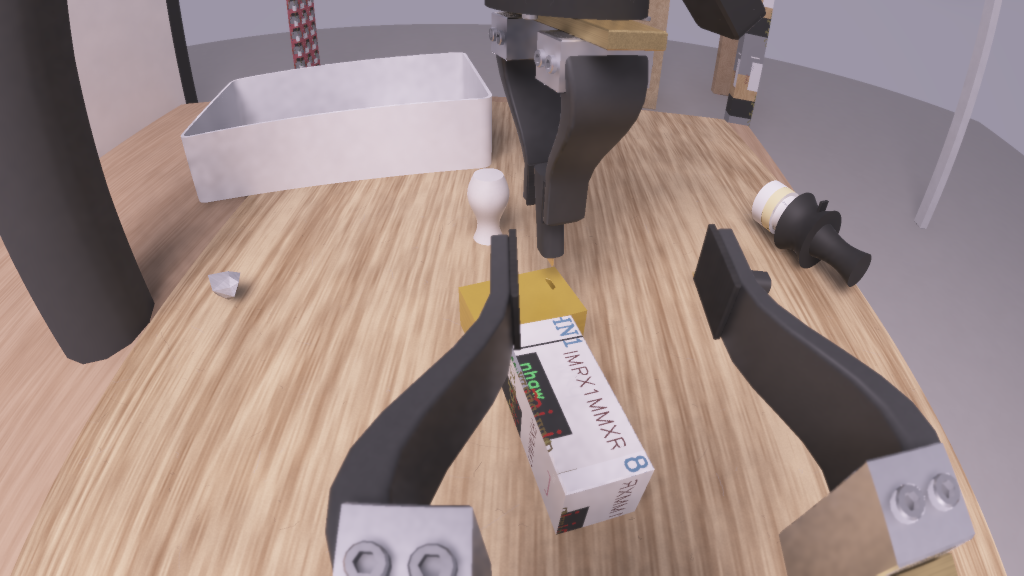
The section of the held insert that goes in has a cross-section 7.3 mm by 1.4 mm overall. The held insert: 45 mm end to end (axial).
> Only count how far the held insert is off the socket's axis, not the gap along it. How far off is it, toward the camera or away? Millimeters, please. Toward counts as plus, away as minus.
-2.0 mm
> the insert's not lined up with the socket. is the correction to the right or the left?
to the right
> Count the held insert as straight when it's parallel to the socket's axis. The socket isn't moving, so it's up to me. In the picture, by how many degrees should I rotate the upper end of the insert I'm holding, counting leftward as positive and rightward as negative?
-5°
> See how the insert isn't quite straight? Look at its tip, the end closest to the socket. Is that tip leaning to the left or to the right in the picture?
Right
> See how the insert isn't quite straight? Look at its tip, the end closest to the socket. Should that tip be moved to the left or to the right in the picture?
Left
